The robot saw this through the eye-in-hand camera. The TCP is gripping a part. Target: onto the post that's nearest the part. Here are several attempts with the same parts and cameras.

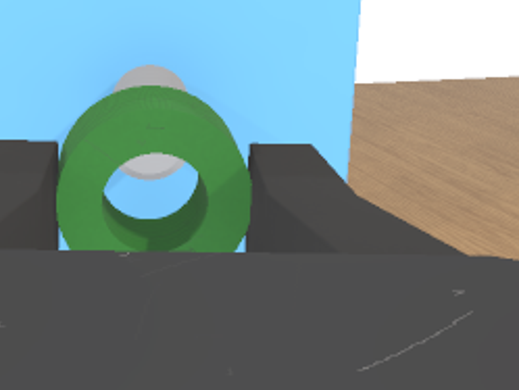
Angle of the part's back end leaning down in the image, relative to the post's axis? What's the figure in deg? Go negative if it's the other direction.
4

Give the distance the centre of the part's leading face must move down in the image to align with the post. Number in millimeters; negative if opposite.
-2.7

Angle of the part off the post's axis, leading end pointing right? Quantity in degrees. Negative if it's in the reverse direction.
-4

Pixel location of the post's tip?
x=149, y=139

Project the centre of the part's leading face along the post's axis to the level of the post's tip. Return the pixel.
x=149, y=155

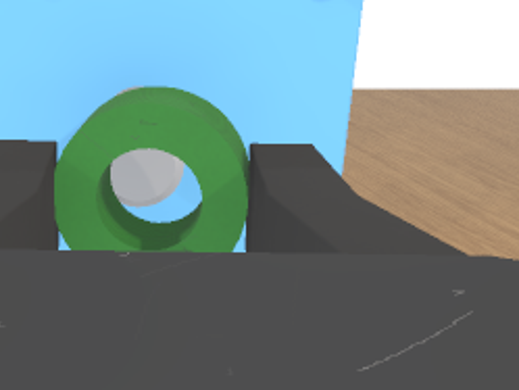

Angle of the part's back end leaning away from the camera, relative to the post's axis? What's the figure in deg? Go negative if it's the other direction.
0

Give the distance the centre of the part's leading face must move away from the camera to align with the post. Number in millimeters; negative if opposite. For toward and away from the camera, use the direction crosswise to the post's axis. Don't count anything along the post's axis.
0.3

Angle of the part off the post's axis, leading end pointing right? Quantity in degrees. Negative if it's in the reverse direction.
7

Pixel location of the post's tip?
x=138, y=166

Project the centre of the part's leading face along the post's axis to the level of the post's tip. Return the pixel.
x=159, y=165

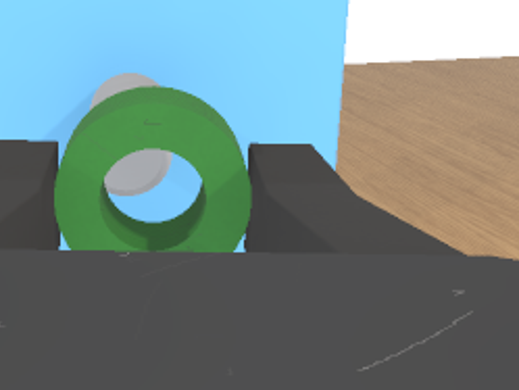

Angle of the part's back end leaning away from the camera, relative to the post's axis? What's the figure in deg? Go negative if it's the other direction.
-1

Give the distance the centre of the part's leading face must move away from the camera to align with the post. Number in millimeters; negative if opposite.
-1.8

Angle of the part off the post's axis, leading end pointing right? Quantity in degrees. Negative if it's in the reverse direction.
0

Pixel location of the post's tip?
x=125, y=154

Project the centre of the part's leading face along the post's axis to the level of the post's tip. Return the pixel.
x=153, y=167

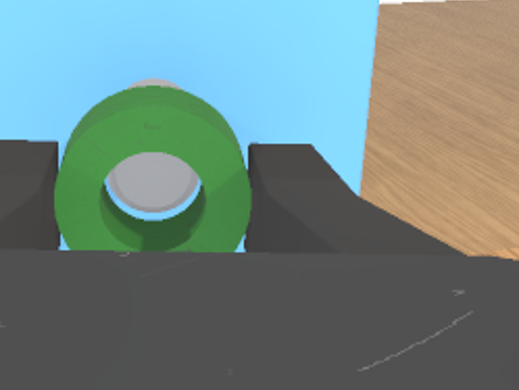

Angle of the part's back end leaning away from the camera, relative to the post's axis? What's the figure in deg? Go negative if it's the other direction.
-2

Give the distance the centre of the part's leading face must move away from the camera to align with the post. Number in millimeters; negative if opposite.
0.0

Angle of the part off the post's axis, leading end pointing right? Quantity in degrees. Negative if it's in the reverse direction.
0

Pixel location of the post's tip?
x=153, y=172

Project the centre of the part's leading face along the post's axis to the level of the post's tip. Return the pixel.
x=153, y=172

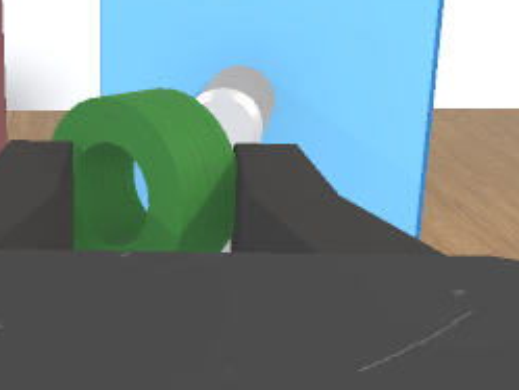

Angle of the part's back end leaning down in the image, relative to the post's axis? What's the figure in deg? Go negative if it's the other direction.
-2

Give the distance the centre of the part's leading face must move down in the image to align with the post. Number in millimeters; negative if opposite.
0.1

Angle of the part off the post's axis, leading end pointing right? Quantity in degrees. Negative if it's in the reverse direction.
31

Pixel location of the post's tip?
x=222, y=128

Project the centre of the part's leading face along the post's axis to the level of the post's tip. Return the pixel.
x=205, y=127

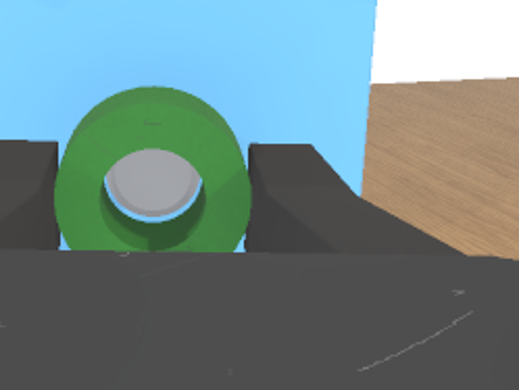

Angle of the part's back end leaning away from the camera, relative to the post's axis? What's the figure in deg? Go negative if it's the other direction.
0

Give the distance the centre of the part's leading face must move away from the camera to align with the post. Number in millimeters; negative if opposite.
0.0

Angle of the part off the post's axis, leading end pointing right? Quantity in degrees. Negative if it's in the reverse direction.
0

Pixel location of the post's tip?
x=153, y=174

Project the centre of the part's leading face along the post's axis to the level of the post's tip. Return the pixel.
x=153, y=174
